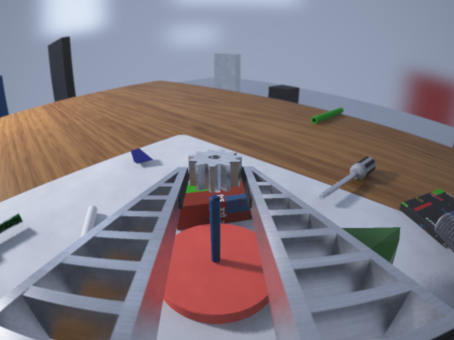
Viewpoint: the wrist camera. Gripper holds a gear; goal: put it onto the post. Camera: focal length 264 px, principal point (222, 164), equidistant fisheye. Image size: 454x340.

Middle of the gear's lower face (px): (215, 181)
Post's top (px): (214, 196)
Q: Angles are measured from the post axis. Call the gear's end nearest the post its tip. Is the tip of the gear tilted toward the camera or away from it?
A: toward
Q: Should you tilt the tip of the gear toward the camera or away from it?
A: away
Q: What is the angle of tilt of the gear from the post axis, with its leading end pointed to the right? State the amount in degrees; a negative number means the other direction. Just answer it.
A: 0
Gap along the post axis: 9.7 mm
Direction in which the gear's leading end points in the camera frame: [0.00, 0.94, 0.34]
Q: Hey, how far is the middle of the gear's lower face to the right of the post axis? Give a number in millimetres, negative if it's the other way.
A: 0.3
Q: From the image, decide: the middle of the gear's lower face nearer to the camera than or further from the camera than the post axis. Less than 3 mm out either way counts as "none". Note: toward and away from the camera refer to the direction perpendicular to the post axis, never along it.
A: none
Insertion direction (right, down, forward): [0.00, 0.90, 0.44]
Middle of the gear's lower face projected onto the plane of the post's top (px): (215, 197)
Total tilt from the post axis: 6°
